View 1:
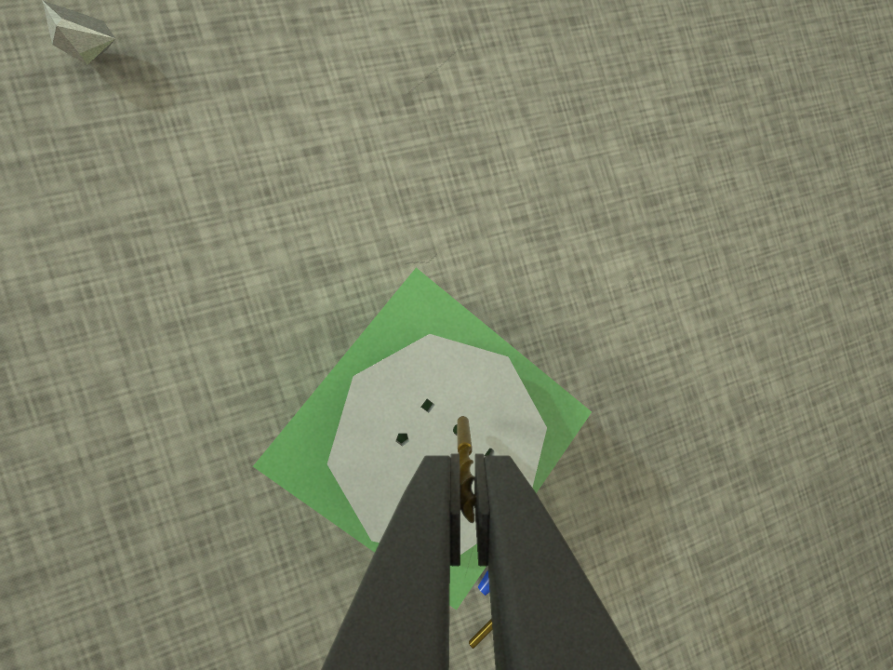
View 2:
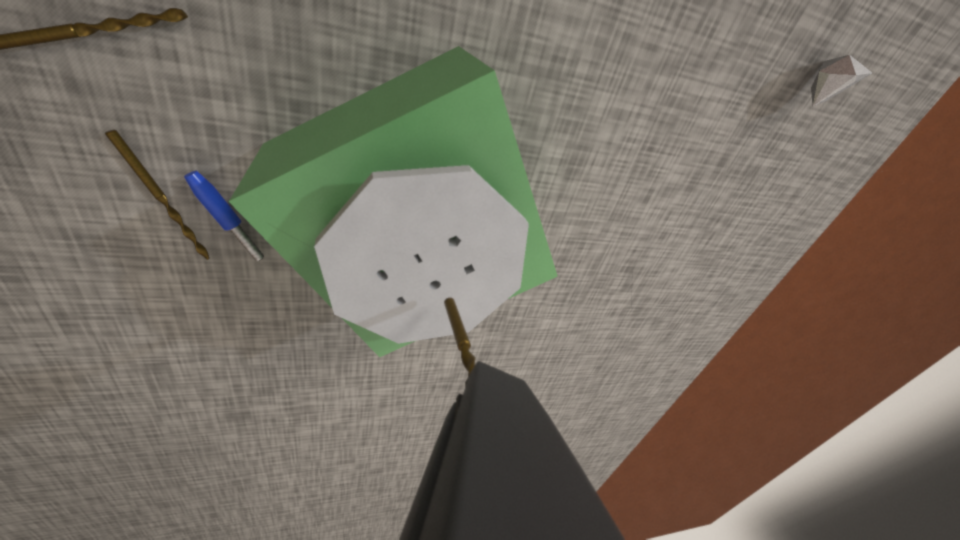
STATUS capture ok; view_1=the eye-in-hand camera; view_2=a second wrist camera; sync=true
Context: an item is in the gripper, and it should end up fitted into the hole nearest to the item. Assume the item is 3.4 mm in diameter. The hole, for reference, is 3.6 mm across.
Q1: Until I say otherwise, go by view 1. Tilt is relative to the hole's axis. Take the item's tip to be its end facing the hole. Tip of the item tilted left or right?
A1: Right
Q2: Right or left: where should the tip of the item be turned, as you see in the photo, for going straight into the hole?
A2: left
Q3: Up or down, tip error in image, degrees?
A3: Up 7.1°
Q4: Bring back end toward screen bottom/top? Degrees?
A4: Toward screen top, 7.1°
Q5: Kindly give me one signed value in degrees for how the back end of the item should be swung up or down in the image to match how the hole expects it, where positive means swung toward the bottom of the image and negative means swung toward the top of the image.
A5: -7.1°
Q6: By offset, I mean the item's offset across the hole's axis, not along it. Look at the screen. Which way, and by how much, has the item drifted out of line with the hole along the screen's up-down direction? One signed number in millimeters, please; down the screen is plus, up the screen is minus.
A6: -3.5 mm
